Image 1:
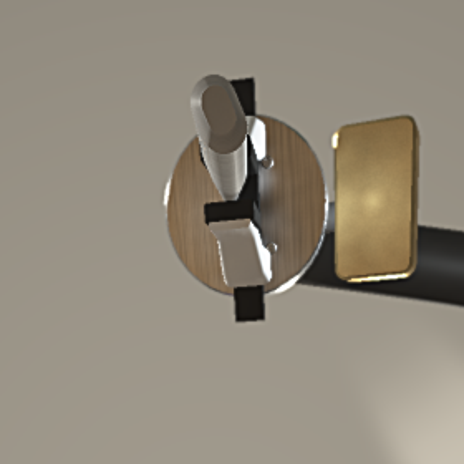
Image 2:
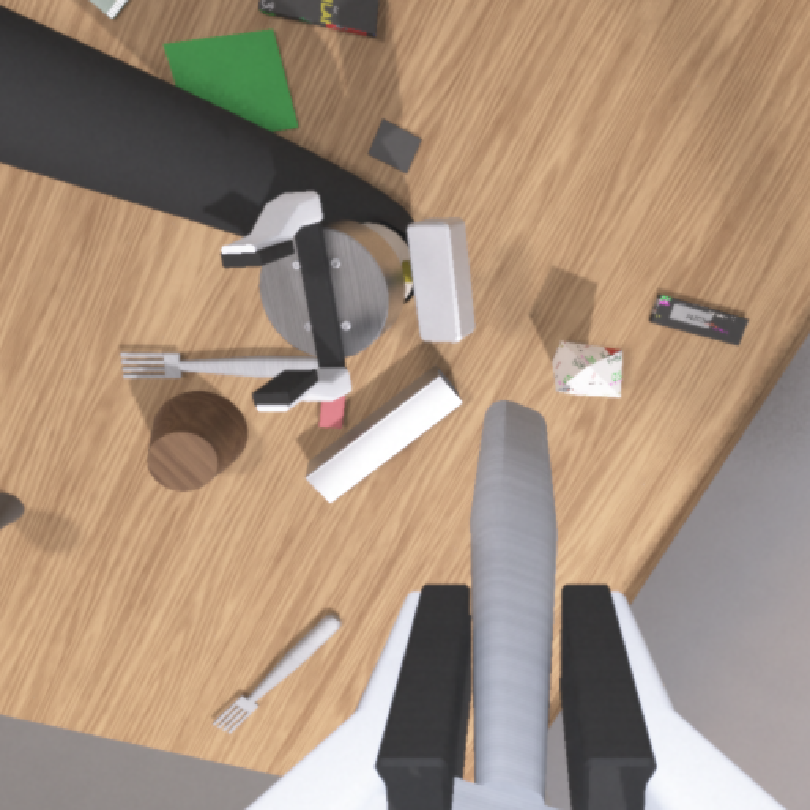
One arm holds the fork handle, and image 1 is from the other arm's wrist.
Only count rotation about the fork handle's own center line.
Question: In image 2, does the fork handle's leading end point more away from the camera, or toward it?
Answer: Away

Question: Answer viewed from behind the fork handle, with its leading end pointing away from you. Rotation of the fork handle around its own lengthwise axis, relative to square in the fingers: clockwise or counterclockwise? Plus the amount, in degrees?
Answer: Clockwise, 22°

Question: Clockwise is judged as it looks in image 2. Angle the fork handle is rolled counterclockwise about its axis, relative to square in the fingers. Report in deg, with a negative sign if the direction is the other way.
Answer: -22

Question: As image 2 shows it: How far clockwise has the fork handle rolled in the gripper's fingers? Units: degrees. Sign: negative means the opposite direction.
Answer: 22

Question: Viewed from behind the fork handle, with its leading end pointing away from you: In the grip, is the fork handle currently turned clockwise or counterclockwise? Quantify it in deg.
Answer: Clockwise, 22°
